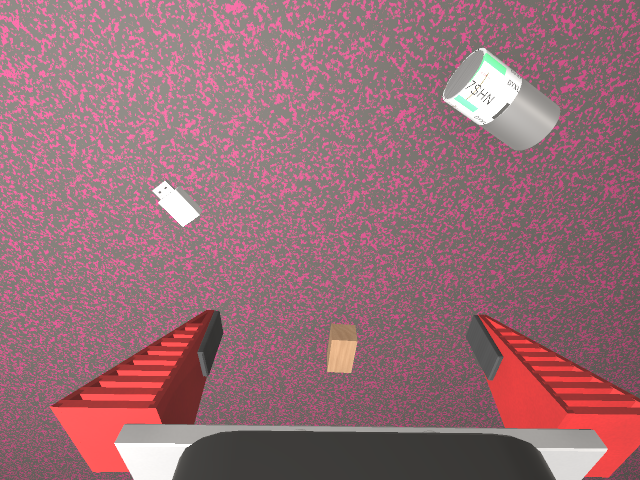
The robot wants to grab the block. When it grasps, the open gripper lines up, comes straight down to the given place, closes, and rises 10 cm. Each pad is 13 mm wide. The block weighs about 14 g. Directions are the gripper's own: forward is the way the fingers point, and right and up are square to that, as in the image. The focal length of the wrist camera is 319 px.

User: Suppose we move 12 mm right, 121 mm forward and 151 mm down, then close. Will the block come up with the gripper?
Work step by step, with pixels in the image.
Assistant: Open fingertips: (285, 345) and (393, 347)
Their height above the table: 8 mm
Way in: clear.
The fingers overlap it by 13 mm from their tips.
Width at the pads: 24 mm
Once gripped, the pads press on it head-on.
Weight: about 14 g
Center of mass: (341, 348), 0 mm horizontally from the middle of where it's gripped
The pads can hold that.
Answer: Yes.
